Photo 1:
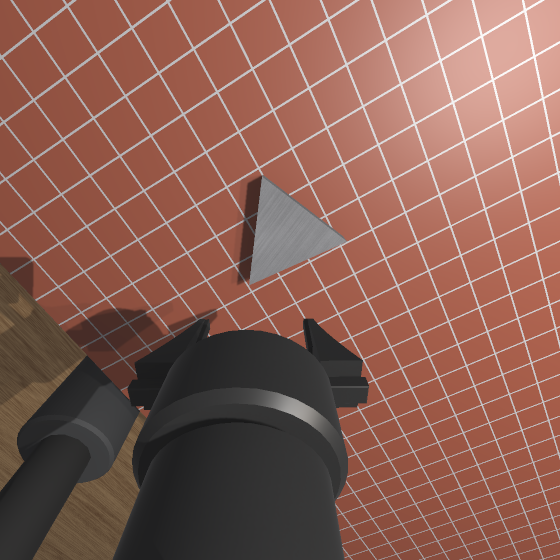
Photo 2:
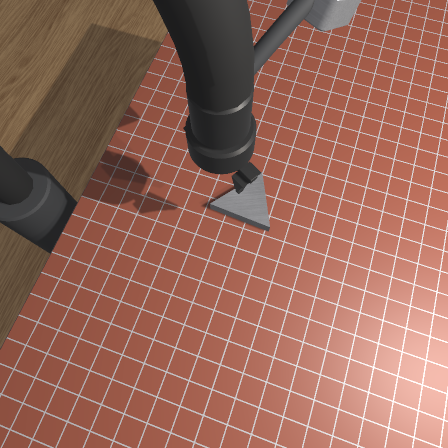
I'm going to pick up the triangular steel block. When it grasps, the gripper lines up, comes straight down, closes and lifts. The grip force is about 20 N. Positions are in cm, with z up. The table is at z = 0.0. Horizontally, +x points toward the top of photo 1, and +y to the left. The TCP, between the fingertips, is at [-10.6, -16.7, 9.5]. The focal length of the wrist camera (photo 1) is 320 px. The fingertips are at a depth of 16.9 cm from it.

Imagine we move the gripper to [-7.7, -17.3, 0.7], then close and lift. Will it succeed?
No.

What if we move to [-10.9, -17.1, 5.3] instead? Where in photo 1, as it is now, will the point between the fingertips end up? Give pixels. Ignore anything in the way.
[266, 295]

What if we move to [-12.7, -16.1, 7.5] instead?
[250, 338]
